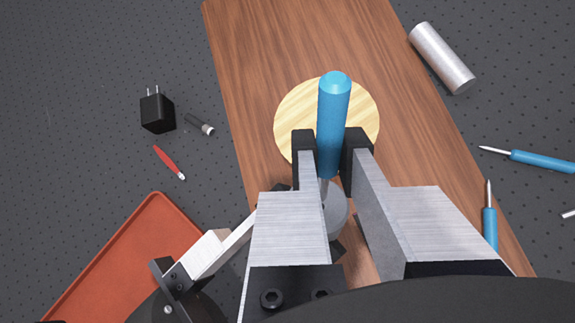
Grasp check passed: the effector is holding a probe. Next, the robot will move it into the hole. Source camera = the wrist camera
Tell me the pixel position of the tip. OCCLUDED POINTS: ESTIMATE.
(322, 201)
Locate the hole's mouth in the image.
(320, 205)
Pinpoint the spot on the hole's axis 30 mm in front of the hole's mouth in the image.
(330, 175)
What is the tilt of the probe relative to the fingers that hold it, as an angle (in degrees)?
61.3°
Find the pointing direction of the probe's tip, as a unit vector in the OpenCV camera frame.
[0.04, 0.59, 0.81]
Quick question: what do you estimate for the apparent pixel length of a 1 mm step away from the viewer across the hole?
1.7
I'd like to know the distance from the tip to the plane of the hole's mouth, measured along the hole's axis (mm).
6 mm
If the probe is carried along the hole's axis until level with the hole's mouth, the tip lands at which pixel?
(321, 206)
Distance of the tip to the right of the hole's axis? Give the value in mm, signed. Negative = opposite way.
0
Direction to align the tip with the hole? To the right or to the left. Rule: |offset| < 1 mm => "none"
none
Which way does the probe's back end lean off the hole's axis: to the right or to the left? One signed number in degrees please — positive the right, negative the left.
-6.0
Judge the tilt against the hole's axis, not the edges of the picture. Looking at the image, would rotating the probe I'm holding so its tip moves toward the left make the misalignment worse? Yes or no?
No
